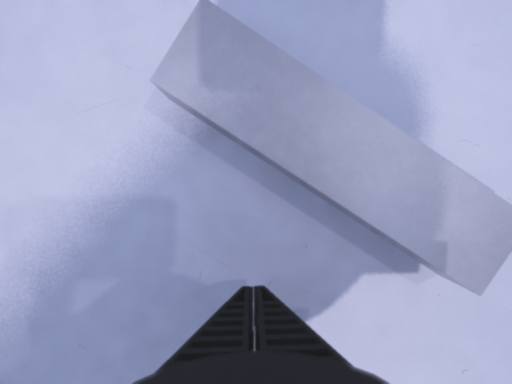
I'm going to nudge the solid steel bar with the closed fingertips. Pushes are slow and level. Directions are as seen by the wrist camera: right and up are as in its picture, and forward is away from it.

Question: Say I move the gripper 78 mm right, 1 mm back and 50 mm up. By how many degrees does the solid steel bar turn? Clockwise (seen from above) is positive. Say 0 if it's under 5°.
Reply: -29
